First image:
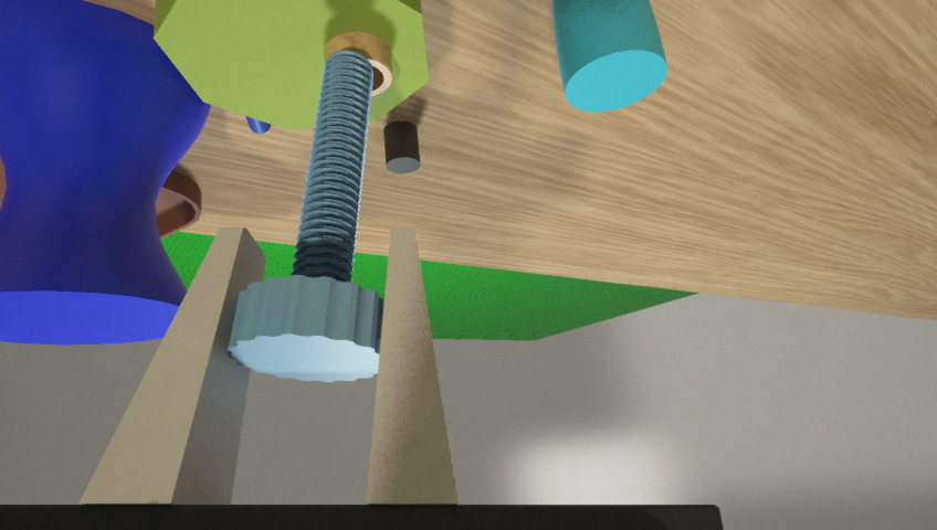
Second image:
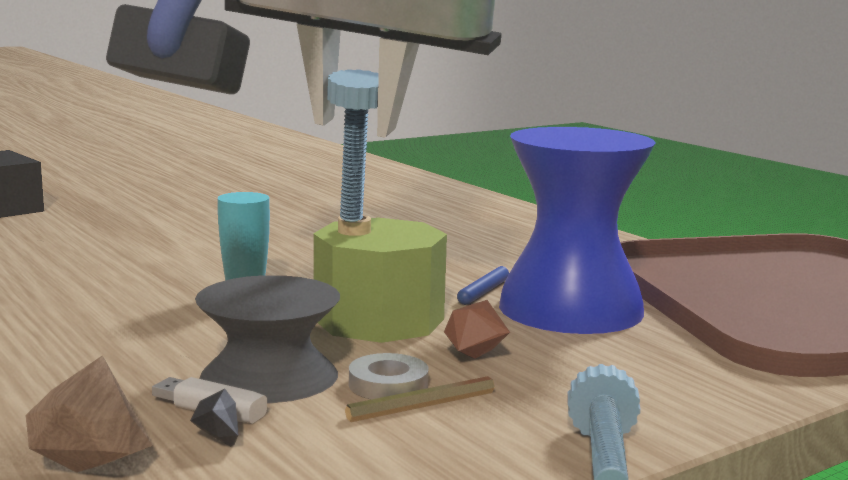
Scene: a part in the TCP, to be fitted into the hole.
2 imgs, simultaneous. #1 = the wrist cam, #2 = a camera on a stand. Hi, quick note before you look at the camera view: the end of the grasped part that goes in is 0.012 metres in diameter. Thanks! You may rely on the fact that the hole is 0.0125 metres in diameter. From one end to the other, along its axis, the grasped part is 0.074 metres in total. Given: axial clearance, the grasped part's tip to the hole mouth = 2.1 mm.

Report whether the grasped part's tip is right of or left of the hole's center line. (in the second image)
left
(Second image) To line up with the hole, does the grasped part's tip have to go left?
no
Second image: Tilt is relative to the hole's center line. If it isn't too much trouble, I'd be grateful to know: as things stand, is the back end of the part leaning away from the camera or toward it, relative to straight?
Toward
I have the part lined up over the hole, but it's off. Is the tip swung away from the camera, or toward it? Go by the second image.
Away from the camera.
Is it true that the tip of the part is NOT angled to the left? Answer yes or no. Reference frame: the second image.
no
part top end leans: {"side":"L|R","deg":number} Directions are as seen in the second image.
{"side":"R","deg":2}
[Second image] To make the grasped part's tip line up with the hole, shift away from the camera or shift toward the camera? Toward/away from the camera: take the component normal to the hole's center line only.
away
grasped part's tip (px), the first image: x=349, y=68
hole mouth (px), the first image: x=359, y=78
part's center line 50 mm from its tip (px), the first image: x=325, y=248
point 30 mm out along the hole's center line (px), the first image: x=365, y=184
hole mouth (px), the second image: x=354, y=217
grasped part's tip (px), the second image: x=351, y=217
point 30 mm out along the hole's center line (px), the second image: x=355, y=160
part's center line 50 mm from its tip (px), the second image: x=355, y=124
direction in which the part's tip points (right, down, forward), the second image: [-0.08, 0.89, 0.45]
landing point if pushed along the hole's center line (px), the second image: x=351, y=221
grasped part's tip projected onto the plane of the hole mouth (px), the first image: x=349, y=60
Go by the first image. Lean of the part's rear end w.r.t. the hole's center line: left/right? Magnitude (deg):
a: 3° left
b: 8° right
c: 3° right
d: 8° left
d
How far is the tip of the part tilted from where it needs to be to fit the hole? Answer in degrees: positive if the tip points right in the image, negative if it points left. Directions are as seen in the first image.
+8°
